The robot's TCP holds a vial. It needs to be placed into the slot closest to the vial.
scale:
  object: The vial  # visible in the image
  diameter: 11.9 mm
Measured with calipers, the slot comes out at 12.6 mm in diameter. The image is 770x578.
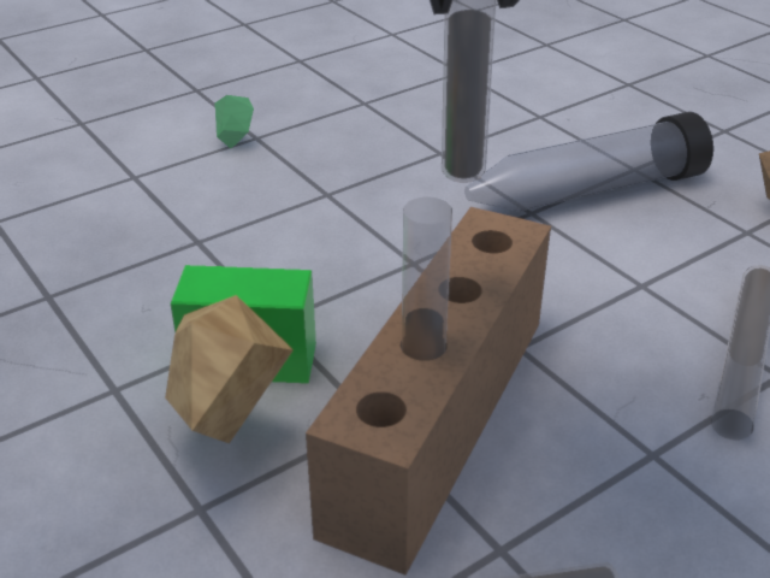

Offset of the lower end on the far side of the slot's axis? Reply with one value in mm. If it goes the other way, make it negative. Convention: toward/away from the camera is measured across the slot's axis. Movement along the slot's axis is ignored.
2.4

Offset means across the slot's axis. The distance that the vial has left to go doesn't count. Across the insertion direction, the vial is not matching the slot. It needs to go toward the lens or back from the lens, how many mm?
Toward the lens, 2.4 mm.

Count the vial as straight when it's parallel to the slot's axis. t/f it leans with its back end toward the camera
true

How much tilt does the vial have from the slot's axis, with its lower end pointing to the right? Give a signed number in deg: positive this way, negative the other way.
1

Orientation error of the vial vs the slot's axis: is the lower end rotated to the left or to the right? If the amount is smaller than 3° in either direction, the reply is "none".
none

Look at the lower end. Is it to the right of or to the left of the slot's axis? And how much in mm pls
left, 1.0 mm
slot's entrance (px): (460, 289)
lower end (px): (463, 170)
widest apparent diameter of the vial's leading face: 40 px
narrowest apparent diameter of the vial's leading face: 23 px
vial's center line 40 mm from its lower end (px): (469, 33)
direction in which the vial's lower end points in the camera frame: [0.02, 0.74, 0.68]
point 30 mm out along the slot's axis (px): (465, 201)
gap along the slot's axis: 38.0 mm
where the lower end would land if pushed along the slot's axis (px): (457, 284)
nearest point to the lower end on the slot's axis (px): (466, 175)
